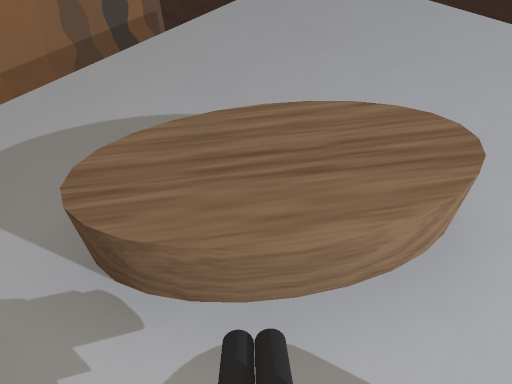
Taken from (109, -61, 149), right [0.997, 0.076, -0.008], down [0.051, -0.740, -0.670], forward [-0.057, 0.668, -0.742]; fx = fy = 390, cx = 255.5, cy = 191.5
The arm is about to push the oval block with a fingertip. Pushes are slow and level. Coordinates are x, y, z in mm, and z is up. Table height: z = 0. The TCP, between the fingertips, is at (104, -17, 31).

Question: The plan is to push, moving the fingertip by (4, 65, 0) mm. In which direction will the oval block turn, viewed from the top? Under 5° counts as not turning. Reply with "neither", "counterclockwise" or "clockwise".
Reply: neither

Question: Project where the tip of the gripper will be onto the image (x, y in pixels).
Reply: (275, 188)

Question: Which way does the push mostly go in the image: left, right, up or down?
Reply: up

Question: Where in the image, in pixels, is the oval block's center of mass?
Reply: (279, 193)

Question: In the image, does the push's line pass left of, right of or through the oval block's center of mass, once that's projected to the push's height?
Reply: Through it
